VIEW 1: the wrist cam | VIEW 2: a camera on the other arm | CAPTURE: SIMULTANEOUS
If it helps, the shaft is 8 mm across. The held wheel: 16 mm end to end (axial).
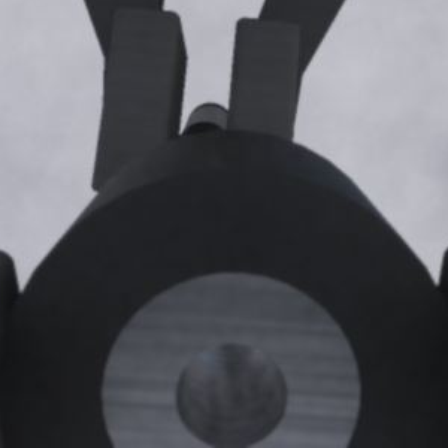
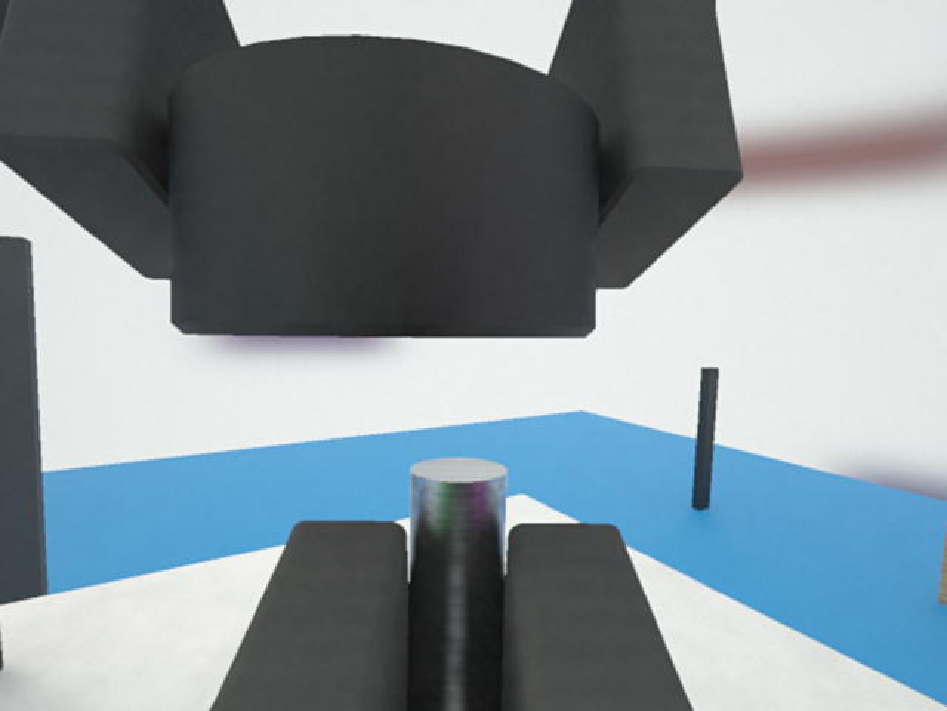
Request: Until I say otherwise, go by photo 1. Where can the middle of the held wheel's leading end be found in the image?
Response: [230, 291]

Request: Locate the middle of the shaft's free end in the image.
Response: [186, 222]

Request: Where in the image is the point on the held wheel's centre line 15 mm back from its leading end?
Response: [231, 384]

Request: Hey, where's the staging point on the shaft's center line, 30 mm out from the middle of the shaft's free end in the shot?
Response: [149, 376]

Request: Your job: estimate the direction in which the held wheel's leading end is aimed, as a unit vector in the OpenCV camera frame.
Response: [-0.02, -0.10, 0.99]

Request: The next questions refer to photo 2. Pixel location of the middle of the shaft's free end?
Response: [458, 468]

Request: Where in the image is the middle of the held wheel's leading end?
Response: [395, 336]

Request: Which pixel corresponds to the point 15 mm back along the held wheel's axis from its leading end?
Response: [396, 163]

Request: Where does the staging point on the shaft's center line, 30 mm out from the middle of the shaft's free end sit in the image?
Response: [465, 103]

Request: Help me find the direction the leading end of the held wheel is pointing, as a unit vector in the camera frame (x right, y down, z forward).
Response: [-0.01, 1.00, 0.04]

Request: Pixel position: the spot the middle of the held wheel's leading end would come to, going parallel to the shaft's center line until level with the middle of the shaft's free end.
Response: [394, 459]

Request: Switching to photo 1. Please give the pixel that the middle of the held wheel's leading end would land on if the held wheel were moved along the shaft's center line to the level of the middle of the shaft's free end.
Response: [230, 249]

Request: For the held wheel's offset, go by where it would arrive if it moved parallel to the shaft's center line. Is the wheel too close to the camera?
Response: No.

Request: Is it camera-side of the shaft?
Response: No.

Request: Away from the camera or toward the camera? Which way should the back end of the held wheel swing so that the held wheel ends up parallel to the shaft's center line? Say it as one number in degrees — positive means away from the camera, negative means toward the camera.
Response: +0.2

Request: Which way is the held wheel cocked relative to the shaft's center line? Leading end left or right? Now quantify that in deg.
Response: left, 0.5°
